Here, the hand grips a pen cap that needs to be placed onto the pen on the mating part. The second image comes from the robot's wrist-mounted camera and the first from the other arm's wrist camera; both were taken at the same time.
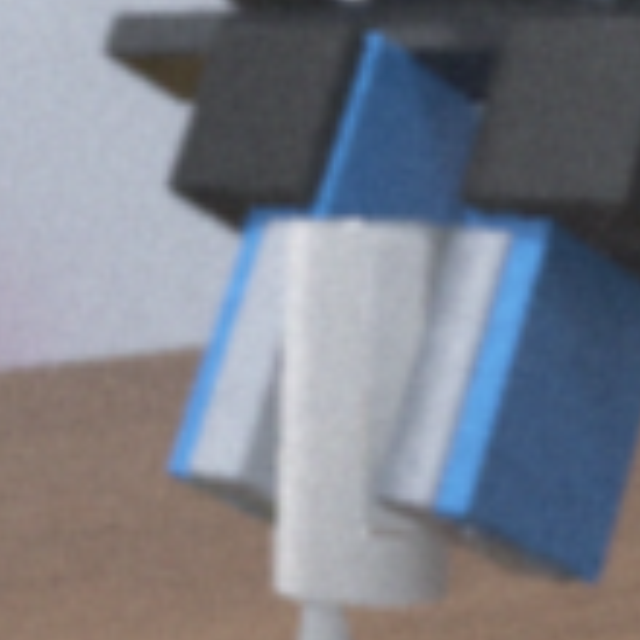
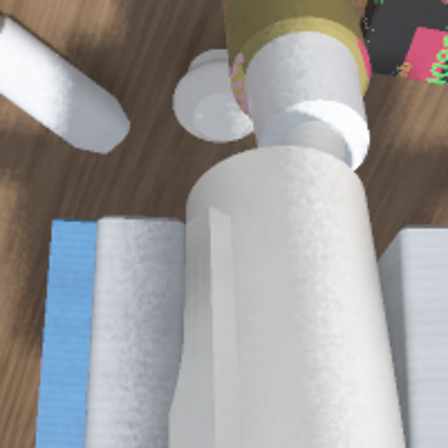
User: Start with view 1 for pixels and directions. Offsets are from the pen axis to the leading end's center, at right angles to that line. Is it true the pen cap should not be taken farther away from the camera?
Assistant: No
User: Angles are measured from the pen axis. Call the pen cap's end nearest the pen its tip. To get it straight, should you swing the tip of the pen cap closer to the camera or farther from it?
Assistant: farther
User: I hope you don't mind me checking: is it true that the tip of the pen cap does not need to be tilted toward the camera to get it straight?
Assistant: Yes
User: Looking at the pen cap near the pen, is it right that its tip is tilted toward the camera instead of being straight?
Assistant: Yes
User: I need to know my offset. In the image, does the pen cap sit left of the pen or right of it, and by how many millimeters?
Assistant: Right of it, 4.0 mm
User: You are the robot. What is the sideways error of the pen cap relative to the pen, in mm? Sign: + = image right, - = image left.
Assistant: +4.0 mm
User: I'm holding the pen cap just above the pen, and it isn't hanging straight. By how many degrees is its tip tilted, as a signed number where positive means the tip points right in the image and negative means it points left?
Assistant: -5°
